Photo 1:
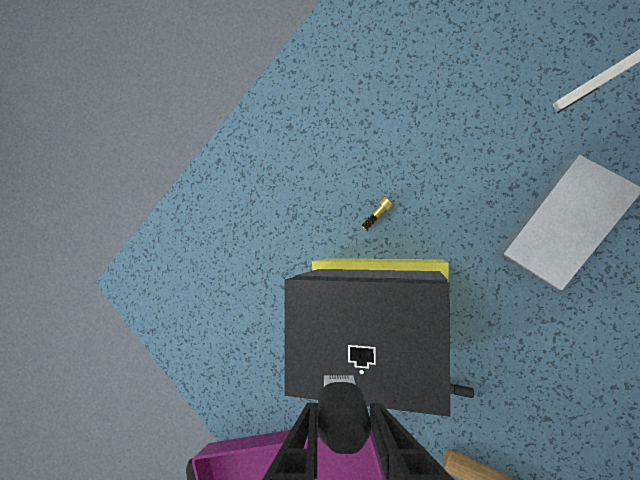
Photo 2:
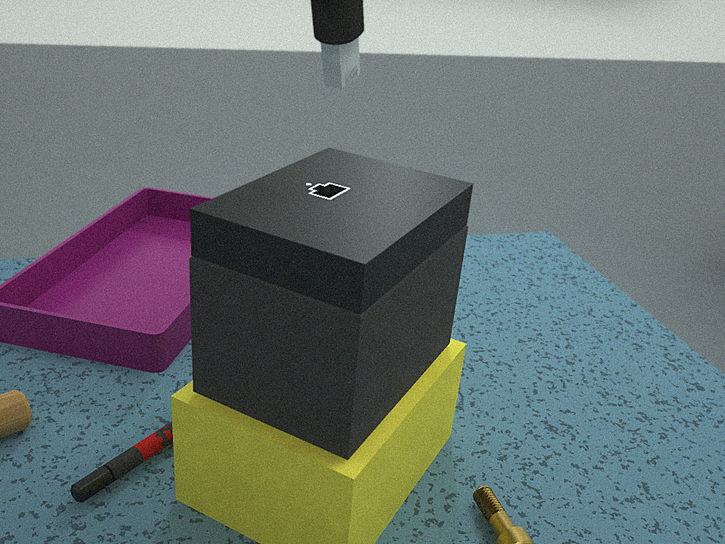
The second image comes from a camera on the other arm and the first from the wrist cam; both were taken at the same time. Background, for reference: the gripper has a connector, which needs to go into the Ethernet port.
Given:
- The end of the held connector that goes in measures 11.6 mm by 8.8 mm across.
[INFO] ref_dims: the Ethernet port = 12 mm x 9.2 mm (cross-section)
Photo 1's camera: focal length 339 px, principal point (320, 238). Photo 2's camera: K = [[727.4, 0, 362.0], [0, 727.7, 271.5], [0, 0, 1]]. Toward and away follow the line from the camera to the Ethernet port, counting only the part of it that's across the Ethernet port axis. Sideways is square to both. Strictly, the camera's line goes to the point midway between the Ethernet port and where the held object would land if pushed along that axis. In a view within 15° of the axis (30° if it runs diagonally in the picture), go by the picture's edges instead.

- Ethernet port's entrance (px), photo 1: (361, 354)
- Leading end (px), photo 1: (338, 383)
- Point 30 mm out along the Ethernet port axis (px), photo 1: (350, 377)
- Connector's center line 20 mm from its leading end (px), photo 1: (341, 407)
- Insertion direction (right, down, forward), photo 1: [0.27, 0.01, 0.96]
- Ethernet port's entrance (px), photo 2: (329, 191)
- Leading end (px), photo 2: (342, 79)
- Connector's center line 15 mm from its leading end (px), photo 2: (339, 34)
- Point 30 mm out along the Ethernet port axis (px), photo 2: (335, 103)
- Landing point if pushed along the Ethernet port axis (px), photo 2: (335, 188)
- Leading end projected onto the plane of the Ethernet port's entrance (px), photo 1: (354, 354)

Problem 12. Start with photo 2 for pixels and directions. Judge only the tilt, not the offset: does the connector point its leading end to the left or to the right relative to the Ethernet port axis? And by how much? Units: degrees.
Right, 7 degrees

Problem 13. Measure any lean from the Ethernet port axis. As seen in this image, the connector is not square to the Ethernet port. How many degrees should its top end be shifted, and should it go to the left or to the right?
7 degrees, to the right

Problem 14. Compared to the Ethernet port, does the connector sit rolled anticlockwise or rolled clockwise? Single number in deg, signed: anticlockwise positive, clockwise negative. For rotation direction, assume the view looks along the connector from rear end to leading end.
-1

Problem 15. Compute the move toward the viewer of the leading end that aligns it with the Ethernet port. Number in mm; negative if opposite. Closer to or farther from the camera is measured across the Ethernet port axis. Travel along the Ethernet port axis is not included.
3

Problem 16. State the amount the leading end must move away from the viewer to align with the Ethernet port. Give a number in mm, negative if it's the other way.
-3

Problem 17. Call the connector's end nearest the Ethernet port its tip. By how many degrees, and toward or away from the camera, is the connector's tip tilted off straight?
14 degrees, away from the camera.

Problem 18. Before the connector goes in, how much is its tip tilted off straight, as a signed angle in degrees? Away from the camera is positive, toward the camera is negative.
+14°

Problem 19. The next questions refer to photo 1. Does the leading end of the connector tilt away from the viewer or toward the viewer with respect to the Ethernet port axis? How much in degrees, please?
Away, 7 degrees
